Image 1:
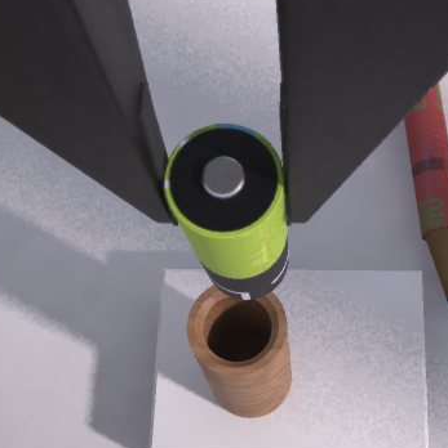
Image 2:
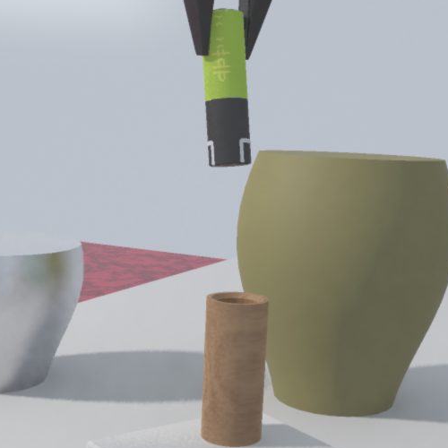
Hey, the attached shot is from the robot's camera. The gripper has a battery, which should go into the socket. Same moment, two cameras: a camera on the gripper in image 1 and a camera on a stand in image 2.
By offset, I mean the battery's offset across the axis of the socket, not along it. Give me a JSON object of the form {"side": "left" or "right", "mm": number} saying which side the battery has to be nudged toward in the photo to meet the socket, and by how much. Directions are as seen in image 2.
{"side": "right", "mm": 5}

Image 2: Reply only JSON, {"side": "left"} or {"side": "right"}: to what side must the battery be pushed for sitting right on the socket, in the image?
{"side": "right"}

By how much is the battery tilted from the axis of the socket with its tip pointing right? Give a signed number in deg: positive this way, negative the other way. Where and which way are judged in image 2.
+6.1

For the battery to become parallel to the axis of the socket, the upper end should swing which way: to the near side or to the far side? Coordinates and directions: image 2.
near side
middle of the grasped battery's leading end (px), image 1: (247, 258)
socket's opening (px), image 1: (236, 326)
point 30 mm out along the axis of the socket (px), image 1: (224, 282)
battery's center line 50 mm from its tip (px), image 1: (223, 179)
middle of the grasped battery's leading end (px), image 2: (230, 165)
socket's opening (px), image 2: (237, 298)
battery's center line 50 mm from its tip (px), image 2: (221, 13)
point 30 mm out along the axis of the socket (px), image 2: (241, 212)
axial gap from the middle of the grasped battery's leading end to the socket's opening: 46 mm
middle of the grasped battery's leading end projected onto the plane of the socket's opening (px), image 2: (224, 298)
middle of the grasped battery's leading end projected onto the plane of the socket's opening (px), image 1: (260, 329)

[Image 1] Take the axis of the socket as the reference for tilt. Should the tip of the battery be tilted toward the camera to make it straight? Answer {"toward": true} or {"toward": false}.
{"toward": true}

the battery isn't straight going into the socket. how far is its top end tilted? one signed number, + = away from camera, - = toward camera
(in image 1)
-8.8°
